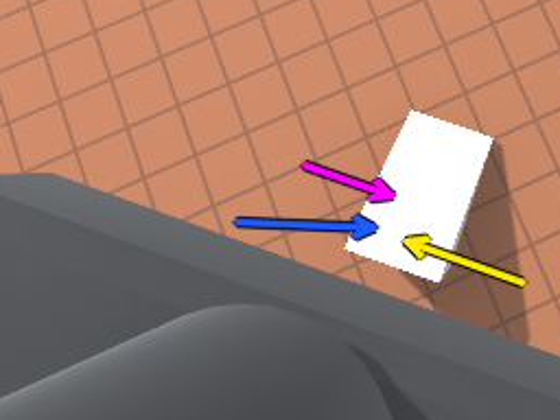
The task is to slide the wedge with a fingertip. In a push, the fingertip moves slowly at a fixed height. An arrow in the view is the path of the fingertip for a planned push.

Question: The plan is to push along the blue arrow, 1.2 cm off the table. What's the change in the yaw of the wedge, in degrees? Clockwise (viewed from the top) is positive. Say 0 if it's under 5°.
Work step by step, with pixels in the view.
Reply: The push goes from (237, 222) to (373, 227).
In the view, it goes mostly right.
The center of mass is at (420, 206).
The push's line passes below the center of mass.
Pushing right, below the center of mass, turns it counterclockwise.
Answer: -9
